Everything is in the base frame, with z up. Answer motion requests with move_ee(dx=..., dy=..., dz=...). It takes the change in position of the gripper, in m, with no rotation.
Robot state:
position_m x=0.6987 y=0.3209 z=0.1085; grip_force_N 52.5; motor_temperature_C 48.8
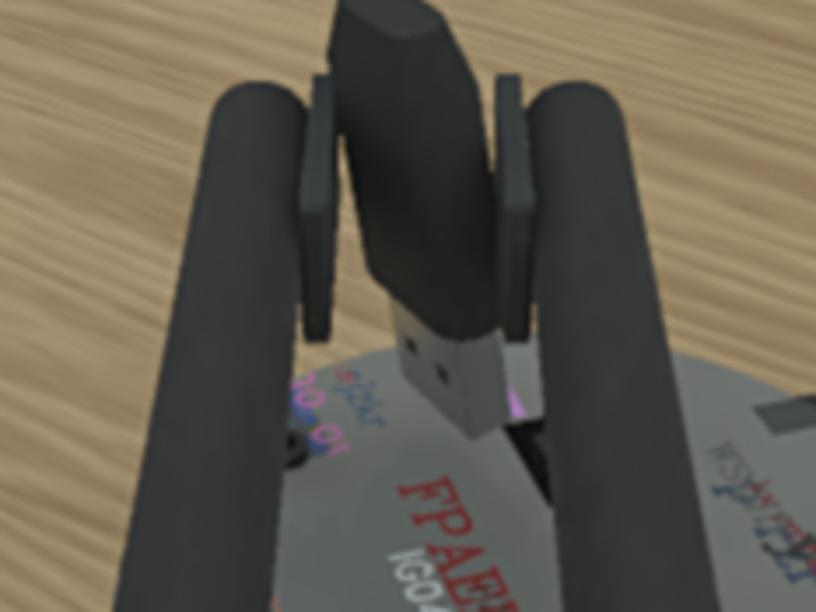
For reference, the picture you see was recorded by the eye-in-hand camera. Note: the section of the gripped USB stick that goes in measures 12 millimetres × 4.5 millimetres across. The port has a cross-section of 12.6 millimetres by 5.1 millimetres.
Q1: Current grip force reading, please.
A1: 52.5 N

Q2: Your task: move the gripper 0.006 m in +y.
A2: move_ee(dx=0.0000, dy=0.0060, dz=0.0000)
